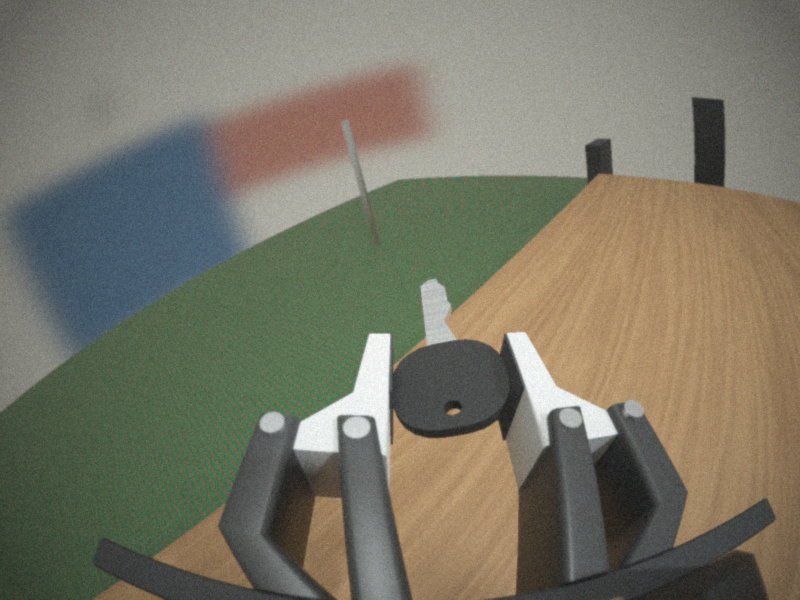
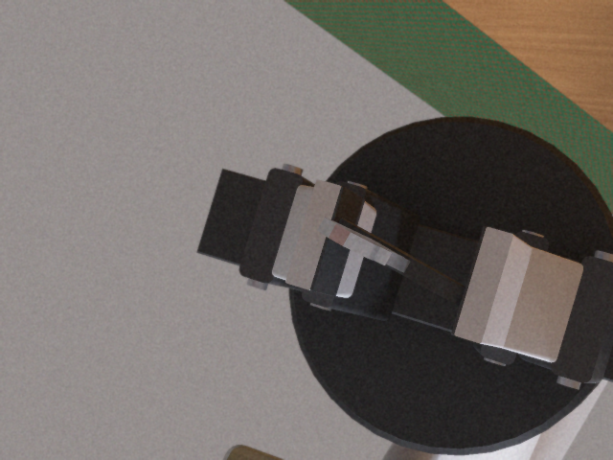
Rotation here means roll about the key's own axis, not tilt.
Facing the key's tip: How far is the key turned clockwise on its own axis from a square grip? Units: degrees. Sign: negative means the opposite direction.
+12.9
